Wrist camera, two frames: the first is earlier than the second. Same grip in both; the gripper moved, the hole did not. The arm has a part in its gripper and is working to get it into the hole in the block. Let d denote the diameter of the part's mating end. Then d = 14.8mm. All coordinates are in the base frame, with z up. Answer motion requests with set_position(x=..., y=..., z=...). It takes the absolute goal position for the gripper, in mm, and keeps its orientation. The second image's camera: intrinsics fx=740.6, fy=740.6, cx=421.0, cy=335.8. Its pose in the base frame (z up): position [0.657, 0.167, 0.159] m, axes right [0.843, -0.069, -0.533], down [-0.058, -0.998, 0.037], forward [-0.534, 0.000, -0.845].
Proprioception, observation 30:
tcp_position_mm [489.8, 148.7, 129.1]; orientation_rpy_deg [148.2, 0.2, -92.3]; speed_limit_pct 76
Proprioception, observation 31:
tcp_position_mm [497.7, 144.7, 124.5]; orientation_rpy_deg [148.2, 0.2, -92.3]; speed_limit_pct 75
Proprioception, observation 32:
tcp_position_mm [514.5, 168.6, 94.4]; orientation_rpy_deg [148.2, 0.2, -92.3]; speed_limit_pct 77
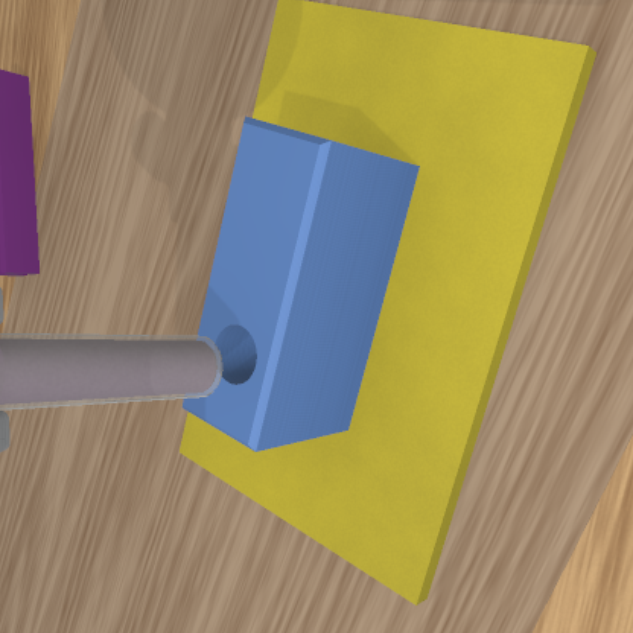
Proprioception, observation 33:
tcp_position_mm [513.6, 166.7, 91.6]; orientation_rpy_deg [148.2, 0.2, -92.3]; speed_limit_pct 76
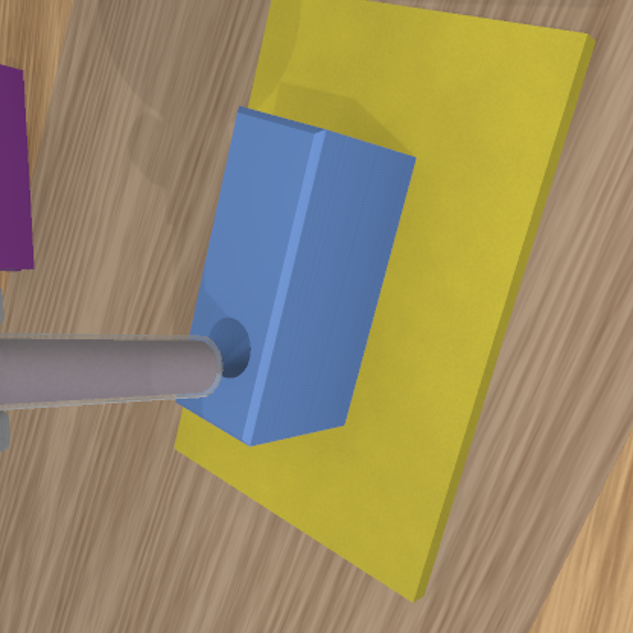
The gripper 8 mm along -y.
set_position(x=513.6, y=158.7, z=91.6)
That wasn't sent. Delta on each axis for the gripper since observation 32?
[-0.9, -1.9, -2.8]
